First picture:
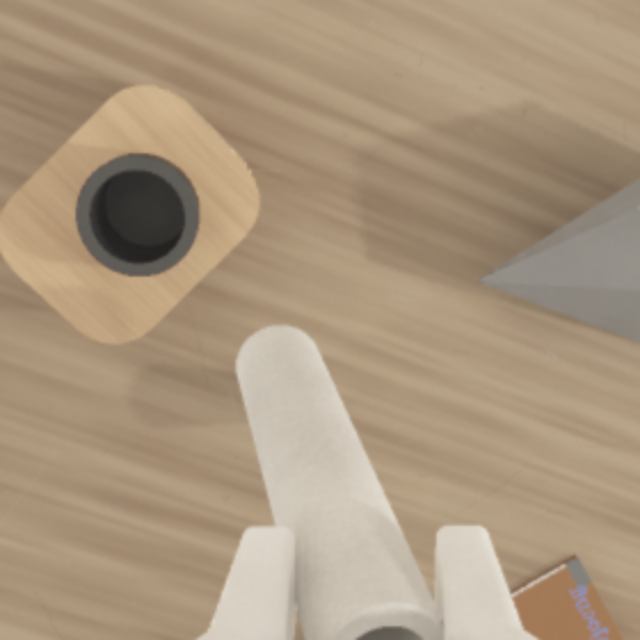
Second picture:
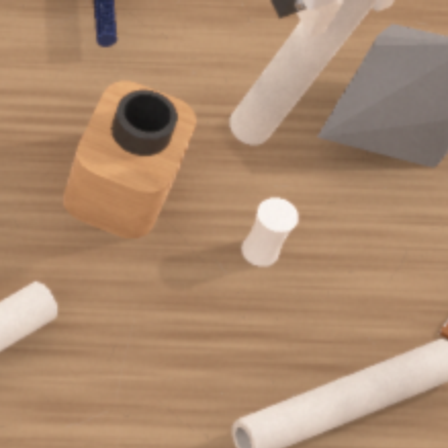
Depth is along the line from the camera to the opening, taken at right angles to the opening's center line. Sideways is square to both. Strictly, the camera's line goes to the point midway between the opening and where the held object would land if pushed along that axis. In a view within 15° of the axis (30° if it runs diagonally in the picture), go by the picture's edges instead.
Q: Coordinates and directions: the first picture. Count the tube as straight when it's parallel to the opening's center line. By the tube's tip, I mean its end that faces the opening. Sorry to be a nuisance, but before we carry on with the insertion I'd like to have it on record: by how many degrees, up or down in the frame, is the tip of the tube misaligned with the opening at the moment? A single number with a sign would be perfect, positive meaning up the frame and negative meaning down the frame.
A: +9°

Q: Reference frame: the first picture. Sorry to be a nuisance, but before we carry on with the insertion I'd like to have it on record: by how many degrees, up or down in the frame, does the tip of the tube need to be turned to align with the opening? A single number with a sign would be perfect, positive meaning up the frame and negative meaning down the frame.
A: -9°

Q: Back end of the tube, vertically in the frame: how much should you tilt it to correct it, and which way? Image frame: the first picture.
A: 9°, up

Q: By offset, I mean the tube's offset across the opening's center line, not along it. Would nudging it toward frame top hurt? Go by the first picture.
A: No

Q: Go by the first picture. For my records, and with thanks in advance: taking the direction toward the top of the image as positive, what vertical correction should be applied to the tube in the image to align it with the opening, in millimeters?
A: +24.2 mm

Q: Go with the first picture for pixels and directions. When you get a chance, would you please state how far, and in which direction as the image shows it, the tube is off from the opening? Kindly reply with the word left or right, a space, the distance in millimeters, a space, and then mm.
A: right 23.3 mm

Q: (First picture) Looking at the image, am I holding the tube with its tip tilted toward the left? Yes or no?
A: Yes

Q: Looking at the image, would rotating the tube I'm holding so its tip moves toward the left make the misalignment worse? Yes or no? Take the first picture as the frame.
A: Yes

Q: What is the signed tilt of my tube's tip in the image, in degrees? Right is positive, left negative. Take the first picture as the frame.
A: -5°
